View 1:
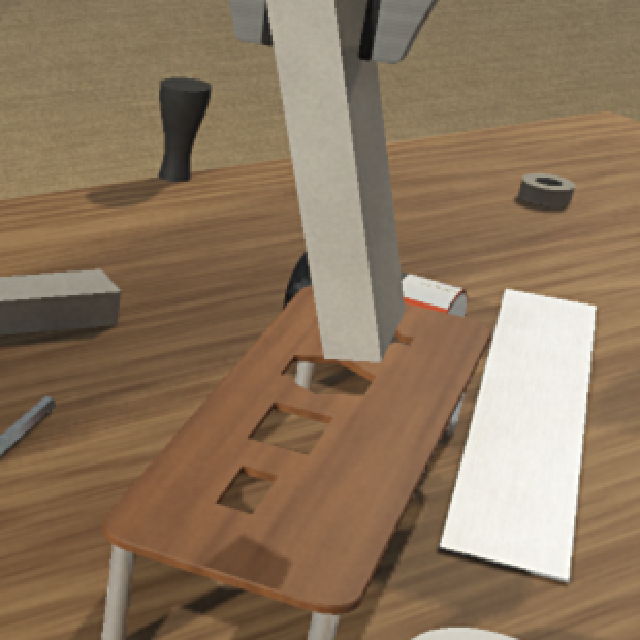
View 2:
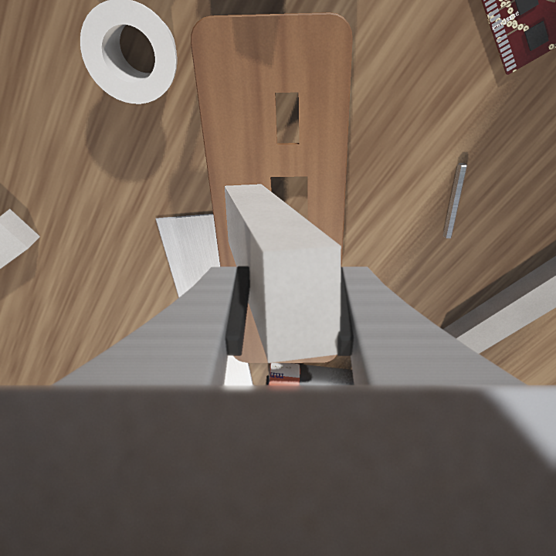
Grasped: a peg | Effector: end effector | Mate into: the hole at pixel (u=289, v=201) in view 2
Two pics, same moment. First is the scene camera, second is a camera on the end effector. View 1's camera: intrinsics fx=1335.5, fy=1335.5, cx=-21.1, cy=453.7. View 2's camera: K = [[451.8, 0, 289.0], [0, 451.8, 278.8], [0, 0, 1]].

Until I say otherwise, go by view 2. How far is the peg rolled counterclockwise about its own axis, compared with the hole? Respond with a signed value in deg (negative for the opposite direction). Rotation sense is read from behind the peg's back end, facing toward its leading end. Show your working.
Across its leading end, its midline runs from (226, 214) to (262, 212)
Matched to the hole, that would run from (226, 214) to (262, 211)
So it's rolled about 1° clockwise
Final answer: -1

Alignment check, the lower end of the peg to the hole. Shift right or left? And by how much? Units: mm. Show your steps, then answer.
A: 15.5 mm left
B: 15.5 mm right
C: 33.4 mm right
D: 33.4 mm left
Leading end at (244, 213), hole at (289, 201)
Gap along the axis ≈ 31.6 mm
Pushed straight in, it lands at (252, 177)
Its miss has a component of 39.6 px left
Scale that way ≈ 2.56 px/mm
Offset = 39.6 / 2.56 = 15.5 mm
Final answer: B

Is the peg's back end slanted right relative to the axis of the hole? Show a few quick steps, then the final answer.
Leading end at (244, 213)
50 mm back along its center line: (269, 251)
If it were straight, that would be at (223, 307)
The difference has a component of 39.1 px right
At about 4.37 px/mm, that's 39.1 / 4.37 = 8.9 mm
Its back end leans asin(8.9 / 50) = 10° that way, so its leading end points left
Final answer: Yes

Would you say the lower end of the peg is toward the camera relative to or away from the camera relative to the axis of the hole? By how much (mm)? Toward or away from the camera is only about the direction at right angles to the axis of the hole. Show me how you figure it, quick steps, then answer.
View 2: leading end at (244, 213), hole at (289, 201)
View 1: leading end at (365, 334), hole at (291, 427)
Let g be the gap along the axis, d the offset away from view 2's camera, and s the offset to the right in view 2
s ≈ -15.4 mm
In view 2 it looks 4.4 mm out along the axis: 0.41 g + 0.91 d + 0.09 s = 4.4
In view 1 it looks 21.8 mm out along the axis: 0.88 g + 0.43 d + 0.17 s = 21.8
Solving: g = 31.6 mm, d = -7.9 mm
Final answer: 7.9 mm toward

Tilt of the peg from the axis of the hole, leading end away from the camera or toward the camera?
Away

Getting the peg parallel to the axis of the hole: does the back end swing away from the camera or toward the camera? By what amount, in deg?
18 degrees away
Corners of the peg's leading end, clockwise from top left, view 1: (350, 308), (405, 310), (381, 362), (324, 358)
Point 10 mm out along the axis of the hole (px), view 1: (298, 389)
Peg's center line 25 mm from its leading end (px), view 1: (351, 232)
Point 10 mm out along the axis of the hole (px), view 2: (289, 212)
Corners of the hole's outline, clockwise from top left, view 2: (270, 177), (307, 176), (307, 224), (272, 225)
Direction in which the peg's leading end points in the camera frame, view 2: [-0.20, -0.31, 0.93]
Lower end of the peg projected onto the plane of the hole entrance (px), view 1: (337, 463)

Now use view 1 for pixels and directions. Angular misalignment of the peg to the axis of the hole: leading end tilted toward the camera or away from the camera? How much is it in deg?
13 degrees away

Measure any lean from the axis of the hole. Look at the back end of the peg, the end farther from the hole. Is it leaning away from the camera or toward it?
Toward it

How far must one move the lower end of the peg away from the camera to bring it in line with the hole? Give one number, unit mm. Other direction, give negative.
12.9
